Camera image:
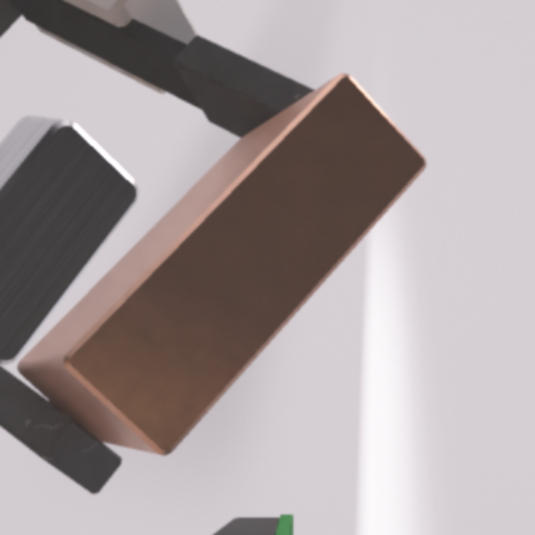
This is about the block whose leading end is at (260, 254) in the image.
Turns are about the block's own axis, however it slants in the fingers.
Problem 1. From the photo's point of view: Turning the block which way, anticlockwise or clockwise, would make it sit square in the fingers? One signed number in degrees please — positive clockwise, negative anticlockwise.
-5
